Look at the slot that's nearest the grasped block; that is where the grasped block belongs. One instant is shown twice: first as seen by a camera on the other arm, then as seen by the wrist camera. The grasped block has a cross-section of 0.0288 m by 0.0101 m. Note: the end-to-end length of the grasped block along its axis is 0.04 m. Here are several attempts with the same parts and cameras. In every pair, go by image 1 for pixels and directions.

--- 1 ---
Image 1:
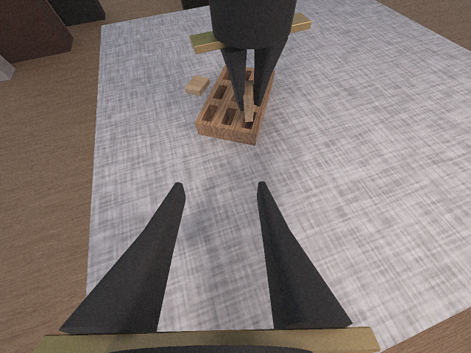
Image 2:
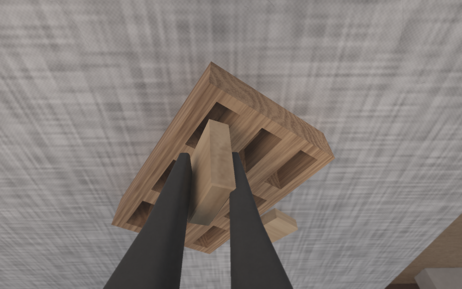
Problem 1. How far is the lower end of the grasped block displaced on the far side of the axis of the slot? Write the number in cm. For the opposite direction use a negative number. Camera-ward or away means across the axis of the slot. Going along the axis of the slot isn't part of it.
0.2
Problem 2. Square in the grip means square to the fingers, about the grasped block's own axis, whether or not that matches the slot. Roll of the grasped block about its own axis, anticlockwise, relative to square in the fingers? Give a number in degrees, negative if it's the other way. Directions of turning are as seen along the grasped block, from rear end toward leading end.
-24
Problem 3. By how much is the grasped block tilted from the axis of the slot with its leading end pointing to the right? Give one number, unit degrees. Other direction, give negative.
4
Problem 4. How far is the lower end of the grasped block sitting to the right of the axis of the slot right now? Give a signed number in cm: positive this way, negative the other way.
0.0
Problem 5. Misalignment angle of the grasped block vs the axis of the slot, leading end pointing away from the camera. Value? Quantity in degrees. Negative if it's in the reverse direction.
-1
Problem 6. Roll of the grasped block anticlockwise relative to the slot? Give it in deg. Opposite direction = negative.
11
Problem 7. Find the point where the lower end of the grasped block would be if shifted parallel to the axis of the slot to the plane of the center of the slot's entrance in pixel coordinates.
(249, 118)
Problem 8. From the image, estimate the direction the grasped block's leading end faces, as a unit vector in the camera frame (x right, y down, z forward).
[0.11, 0.49, 0.87]

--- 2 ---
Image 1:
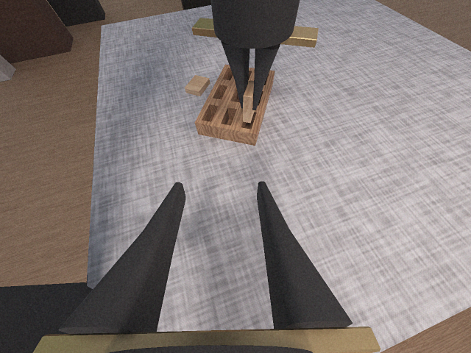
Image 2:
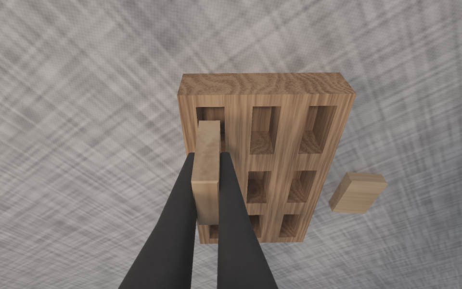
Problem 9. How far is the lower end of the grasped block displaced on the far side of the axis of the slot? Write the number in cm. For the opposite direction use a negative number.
0.0
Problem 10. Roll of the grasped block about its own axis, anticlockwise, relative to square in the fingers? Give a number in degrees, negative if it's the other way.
0
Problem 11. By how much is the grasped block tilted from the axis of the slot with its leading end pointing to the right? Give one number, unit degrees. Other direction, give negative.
0
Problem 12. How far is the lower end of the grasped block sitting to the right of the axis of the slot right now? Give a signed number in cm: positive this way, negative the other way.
0.0
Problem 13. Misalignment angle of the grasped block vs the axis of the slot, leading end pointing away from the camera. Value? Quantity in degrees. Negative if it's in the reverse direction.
0
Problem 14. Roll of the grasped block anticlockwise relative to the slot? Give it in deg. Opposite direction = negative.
0
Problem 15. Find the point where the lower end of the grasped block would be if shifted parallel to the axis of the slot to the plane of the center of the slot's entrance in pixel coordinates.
(249, 119)
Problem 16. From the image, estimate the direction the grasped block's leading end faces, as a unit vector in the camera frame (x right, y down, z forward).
[0.03, 0.47, 0.88]

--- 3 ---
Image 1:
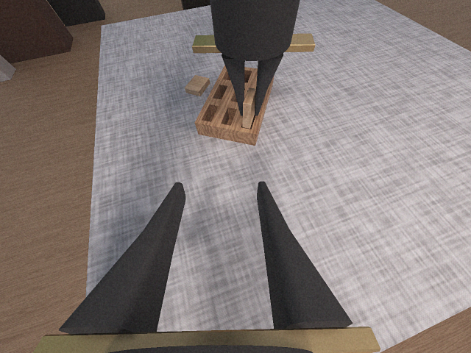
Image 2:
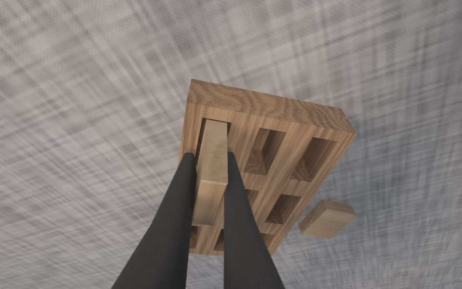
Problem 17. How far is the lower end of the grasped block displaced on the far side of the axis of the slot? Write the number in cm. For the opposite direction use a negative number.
-0.2
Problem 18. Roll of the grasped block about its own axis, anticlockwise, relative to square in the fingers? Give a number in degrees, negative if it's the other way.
-13
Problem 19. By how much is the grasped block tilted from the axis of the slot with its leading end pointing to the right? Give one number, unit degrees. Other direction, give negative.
0
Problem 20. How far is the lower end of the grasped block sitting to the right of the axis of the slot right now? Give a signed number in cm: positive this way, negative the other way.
0.0
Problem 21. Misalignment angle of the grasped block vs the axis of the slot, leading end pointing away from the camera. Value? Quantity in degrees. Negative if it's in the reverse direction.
0
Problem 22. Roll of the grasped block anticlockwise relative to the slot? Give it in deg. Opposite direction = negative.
0
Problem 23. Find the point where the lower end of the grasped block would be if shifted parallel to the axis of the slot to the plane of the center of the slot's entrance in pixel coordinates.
(248, 120)
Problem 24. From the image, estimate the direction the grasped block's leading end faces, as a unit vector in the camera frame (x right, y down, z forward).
[0.03, 0.47, 0.88]
